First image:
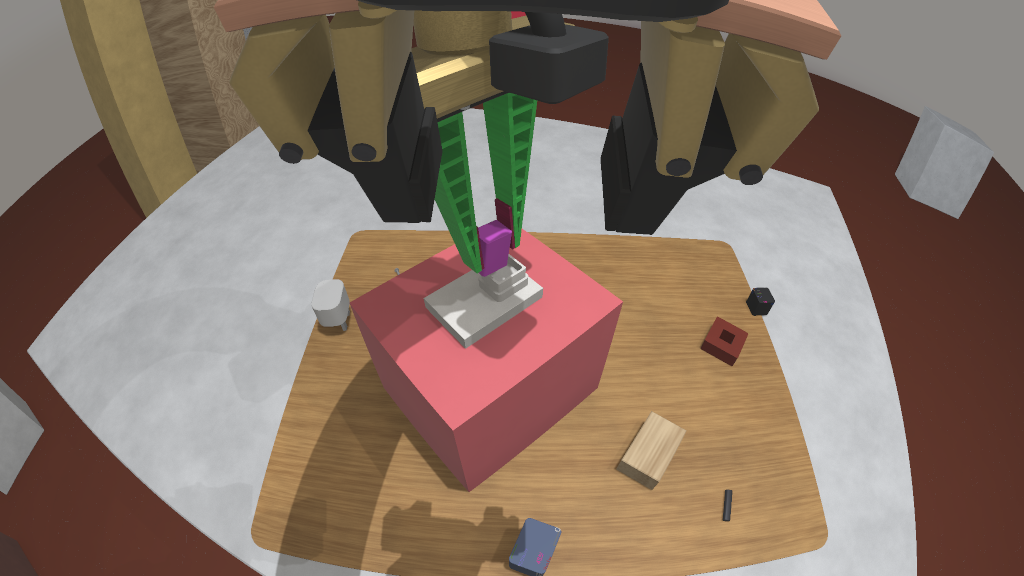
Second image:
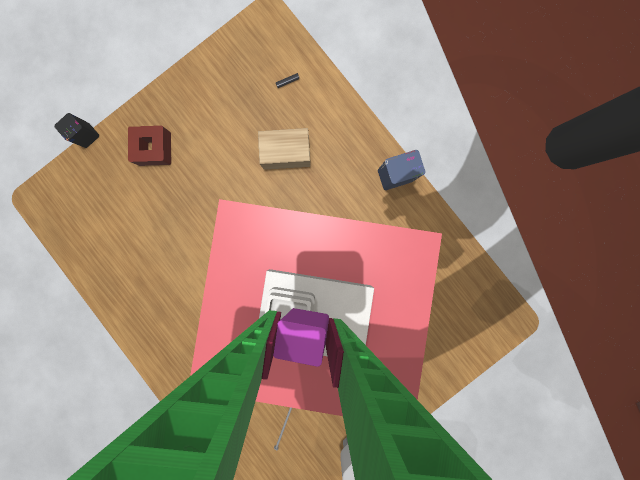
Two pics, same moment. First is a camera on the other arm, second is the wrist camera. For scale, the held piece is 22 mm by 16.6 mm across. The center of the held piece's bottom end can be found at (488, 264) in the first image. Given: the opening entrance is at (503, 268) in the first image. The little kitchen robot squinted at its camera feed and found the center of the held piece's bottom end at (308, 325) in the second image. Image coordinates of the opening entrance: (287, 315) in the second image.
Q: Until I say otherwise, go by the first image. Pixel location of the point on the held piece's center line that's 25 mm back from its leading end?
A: (491, 236)
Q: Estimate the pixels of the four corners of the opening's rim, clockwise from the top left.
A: (483, 269), (507, 255), (523, 267), (498, 282)
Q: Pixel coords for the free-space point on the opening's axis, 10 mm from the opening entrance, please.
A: (503, 258)
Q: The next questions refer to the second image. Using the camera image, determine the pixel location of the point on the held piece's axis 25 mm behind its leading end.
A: (300, 340)
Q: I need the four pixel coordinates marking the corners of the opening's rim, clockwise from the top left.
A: (270, 298), (308, 304), (303, 332), (266, 326)
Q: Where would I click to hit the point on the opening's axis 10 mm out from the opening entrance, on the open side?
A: (284, 320)
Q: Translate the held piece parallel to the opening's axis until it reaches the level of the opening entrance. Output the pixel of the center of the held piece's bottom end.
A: (308, 319)
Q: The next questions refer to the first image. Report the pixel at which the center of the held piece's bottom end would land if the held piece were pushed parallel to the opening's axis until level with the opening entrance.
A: (488, 276)
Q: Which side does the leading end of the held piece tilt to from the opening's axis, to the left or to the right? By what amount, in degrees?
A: left, 6 degrees
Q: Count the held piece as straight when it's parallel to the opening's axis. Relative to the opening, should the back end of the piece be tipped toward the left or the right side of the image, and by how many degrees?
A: Toward the left side, 6 degrees
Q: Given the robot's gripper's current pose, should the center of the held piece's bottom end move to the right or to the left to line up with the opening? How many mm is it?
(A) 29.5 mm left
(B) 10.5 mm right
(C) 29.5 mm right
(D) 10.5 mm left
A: B
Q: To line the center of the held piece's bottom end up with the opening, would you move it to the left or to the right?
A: right
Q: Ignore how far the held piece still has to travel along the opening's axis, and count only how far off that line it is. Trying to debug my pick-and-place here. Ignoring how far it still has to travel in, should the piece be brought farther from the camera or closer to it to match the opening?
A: Farther
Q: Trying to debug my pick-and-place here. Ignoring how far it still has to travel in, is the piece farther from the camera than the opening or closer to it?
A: Closer
